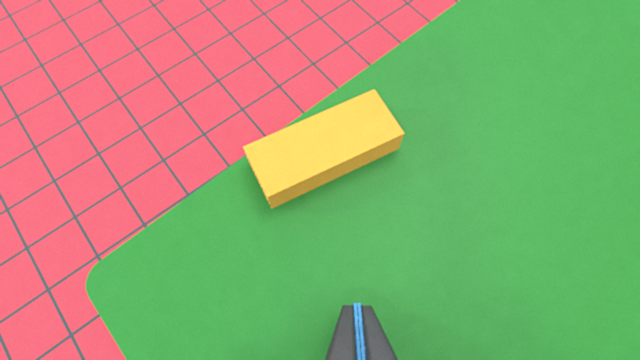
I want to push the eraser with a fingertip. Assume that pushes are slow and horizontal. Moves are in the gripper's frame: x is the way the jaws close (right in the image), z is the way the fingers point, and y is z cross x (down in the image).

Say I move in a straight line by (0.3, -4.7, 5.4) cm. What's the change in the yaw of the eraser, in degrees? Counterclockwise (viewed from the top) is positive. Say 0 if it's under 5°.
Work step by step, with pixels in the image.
The push goes from (356, 314) to (362, 128).
In the image, it goes mostly up.
The center of mass is at (324, 147).
The push's line passes right of the center of mass.
Pushing up, right of the center of mass, turns it counterclockwise.
Answer: 28
